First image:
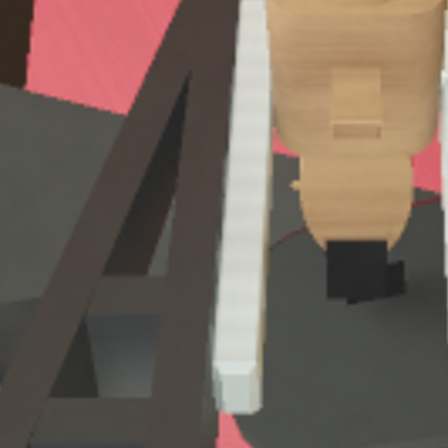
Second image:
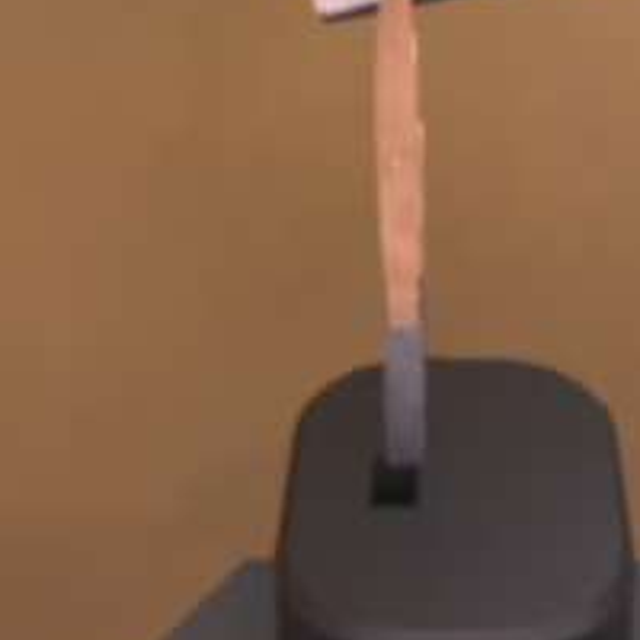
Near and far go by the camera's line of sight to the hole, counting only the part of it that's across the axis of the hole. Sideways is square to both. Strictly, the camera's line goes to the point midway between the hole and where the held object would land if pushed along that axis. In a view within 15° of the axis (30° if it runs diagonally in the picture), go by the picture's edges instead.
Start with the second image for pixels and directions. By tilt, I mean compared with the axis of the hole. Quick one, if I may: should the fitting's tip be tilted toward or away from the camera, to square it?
Away

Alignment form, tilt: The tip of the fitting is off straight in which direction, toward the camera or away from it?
The tip is off straight by 28° toward the camera.

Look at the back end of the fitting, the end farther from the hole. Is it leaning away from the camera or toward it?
Away

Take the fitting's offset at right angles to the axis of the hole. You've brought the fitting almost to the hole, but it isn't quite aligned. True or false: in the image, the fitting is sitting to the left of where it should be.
False

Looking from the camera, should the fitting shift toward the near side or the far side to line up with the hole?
Far side
